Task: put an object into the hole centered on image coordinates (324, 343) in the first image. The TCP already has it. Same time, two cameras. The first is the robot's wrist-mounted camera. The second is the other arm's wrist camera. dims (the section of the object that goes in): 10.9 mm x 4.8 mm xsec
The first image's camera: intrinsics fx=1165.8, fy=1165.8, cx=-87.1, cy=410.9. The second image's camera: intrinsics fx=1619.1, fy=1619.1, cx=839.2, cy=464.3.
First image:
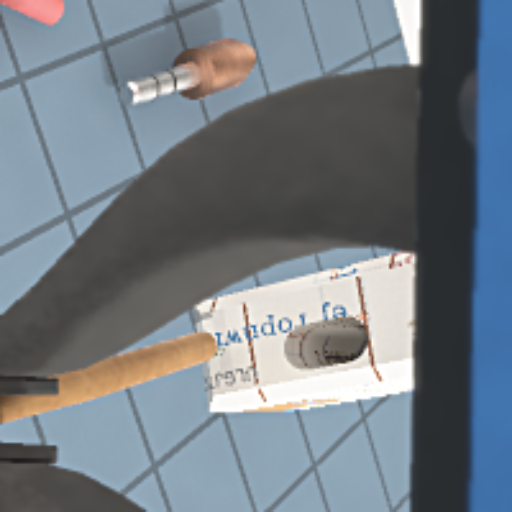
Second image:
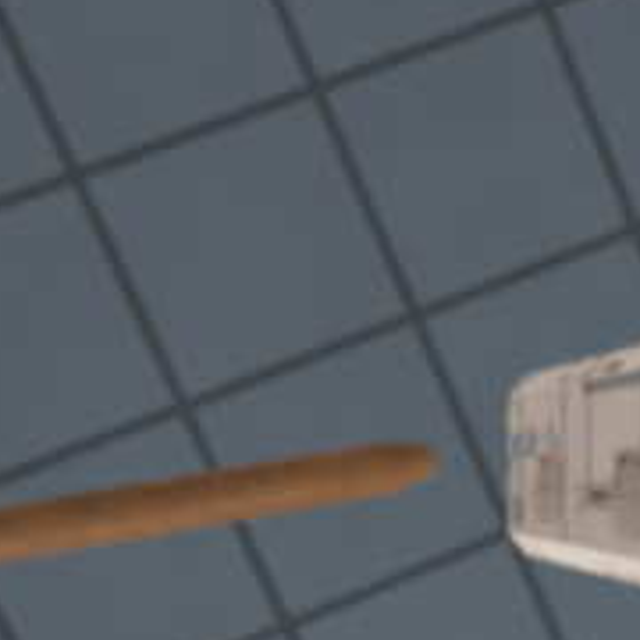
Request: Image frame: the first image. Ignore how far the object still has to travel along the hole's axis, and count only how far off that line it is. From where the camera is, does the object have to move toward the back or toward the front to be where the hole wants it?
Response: front
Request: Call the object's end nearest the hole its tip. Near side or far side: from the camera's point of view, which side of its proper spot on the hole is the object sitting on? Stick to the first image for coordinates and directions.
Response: Far side
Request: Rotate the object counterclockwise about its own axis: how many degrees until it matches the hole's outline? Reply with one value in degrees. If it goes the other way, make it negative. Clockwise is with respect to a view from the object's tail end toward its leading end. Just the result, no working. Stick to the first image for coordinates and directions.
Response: -3
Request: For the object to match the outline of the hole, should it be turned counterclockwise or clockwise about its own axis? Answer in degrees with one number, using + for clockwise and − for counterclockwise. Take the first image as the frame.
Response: 3
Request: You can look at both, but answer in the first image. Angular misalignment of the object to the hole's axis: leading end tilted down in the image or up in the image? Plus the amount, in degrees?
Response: 11° up
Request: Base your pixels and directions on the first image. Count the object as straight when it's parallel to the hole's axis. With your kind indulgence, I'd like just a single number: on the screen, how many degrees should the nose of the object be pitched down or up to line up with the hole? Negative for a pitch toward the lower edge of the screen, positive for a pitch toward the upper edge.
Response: -11°
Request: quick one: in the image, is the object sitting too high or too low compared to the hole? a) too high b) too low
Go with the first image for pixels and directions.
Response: b
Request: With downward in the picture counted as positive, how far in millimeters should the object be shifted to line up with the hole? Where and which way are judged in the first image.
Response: -2.2 mm
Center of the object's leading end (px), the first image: (198, 347)
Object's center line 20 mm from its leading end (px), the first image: (131, 367)
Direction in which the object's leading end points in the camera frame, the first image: [0.66, -0.19, 0.72]
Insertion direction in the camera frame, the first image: [0.65, -0.01, 0.76]
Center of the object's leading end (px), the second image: (431, 460)
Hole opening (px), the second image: (547, 488)
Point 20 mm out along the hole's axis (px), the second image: (316, 489)
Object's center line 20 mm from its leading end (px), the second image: (219, 497)
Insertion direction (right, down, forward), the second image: [0.93, 0.00, 0.37]
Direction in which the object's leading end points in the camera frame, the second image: [0.94, -0.18, 0.31]
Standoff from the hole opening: 7.9 mm
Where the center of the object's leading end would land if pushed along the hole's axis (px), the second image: (512, 460)
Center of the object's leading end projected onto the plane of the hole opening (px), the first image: (220, 348)
